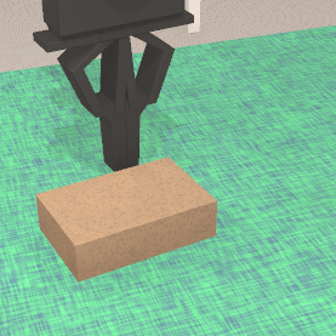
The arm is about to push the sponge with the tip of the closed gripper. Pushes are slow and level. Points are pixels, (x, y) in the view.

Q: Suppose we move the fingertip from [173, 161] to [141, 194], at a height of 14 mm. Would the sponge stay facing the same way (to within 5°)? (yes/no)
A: no
